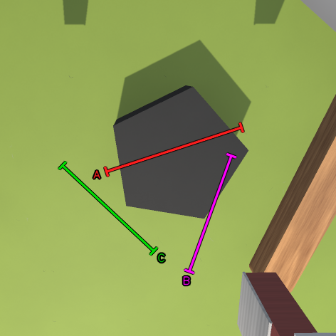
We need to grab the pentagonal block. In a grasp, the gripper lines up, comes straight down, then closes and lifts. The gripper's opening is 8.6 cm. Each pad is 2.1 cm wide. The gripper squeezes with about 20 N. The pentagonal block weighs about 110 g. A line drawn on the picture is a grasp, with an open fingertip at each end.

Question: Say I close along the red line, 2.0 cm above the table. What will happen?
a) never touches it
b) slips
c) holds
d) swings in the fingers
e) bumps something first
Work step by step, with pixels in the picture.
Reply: Open fingertips: [106, 171] and [241, 127]
Way in: clear.
The fingers overlap it by 1.0 cm from their tips.
Width at the pads: 7.5 cm
Once gripped, the pads press on it about 20° from head-on.
Weight: about 110 g
Center of mass: [174, 154], 0.4 cm horizontally from the middle of where it's gripped
The pads can hold that.
Answer: c
